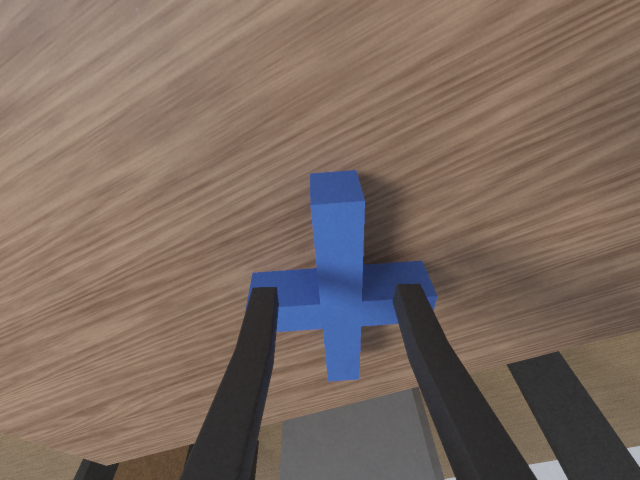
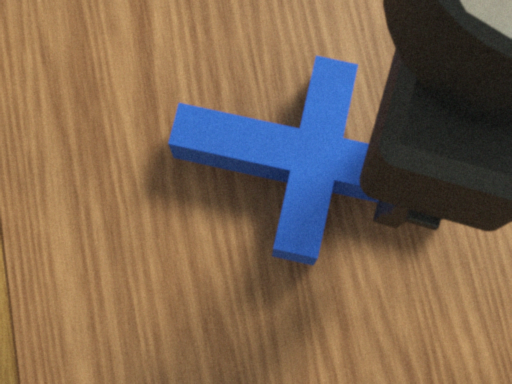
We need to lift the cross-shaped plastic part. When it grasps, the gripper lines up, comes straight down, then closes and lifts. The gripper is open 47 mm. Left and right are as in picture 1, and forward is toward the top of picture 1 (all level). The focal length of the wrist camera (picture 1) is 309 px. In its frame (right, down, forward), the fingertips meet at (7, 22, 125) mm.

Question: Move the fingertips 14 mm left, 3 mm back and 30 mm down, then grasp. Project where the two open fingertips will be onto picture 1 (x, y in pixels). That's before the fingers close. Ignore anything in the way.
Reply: (254, 253) and (350, 251)

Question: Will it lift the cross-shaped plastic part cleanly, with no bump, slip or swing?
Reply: No.

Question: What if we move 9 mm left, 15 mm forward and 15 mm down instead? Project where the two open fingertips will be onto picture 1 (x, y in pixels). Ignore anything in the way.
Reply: (255, 244) and (370, 242)

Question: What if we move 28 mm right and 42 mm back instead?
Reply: (343, 351) and (438, 348)

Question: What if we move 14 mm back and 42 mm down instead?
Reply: (285, 253) and (373, 251)
